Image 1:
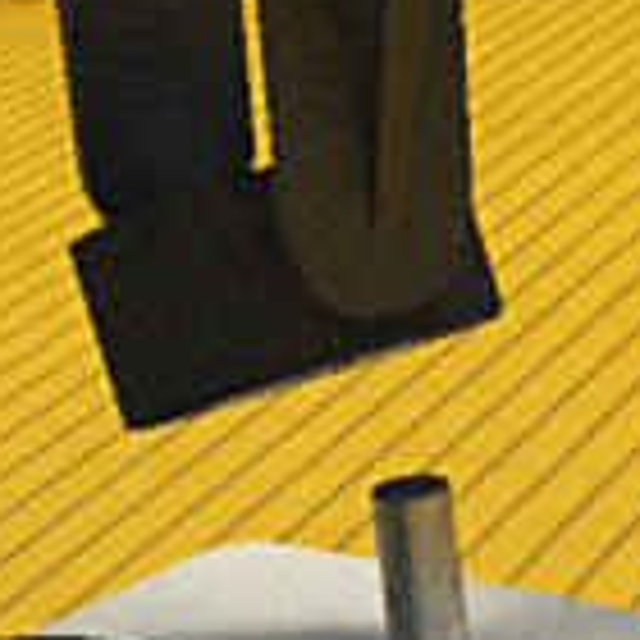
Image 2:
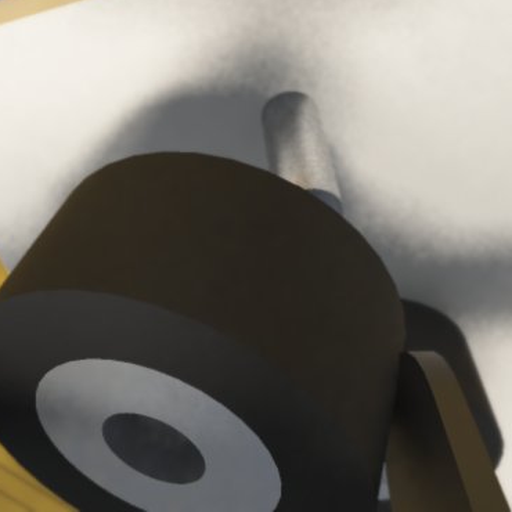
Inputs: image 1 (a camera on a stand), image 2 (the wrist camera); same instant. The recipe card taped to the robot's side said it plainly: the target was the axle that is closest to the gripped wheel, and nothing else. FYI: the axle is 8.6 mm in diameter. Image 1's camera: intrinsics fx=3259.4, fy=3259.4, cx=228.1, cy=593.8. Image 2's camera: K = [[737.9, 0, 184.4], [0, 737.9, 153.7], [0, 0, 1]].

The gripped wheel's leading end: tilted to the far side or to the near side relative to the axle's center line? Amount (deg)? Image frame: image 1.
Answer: near side, 18°

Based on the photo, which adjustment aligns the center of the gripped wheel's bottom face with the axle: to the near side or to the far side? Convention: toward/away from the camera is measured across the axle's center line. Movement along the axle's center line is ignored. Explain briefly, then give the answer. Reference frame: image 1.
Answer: Image 1: leading end at (316, 375), axle at (410, 487)
Image 2: leading end at (219, 295), axle at (309, 214)
Let g be the gap along the axis, d the offset away from image 1's camera, and s the offset to the right in image 1
s ≈ -8.3 mm
In image 1 it looks 13.1 mm out along the axis: 0.95 g + 0.32 d = 13.1
In image 2 it looks -12.2 mm across the axis (right is positive): -0.74 d + 0.67 s = -12.2
Solving: g = 10.8 mm, d = 9.0 mm
=> near side

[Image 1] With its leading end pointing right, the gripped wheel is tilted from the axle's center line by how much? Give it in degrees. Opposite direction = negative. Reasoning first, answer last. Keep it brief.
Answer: Leading end at (316, 375)
20 mm back along its center line: (260, 196)
If it were straight, that would be at (291, 194)
The difference has a component of 32.2 px left
At about 9.45 px/mm, that's 32.2 / 9.45 = 3.4 mm
Its tail end leans asin(3.4 / 20) = 10° that way, so its leading end points right
=> +10

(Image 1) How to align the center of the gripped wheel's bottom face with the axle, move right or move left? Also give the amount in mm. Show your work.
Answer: Leading end at (316, 375), axle at (410, 487)
Gap along the axis ≈ 10.9 mm
Pushed straight on, it lands at (329, 471)
Its miss has a component of 77.8 px left
Scale that way ≈ 9.38 px/mm
Offset = 77.8 / 9.38 = 8.3 mm
=> right, 8.3 mm

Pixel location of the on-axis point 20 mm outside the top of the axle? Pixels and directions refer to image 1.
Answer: (386, 305)

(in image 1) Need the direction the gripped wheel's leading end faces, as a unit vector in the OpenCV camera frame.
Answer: [0.30, 0.95, 0.03]

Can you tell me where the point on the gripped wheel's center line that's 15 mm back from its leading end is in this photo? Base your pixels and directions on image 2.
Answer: (174, 398)

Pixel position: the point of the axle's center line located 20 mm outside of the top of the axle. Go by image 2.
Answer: (335, 340)

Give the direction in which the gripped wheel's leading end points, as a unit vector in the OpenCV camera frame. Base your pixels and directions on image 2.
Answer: [0.35, -0.57, 0.74]

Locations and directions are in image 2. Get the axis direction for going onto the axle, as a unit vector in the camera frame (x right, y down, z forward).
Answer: [0.00, -0.60, 0.80]

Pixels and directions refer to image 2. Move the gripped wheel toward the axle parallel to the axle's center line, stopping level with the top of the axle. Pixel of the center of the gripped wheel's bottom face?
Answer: (216, 232)

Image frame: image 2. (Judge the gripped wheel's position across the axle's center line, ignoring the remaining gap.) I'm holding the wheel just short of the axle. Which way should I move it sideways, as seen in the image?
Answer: Right.

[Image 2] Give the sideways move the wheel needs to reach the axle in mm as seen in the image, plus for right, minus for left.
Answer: +12.1 mm

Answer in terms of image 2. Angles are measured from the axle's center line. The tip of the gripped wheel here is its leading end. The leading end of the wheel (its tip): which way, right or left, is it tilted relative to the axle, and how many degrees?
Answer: Right, 20°

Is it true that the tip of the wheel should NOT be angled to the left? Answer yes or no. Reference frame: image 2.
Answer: no
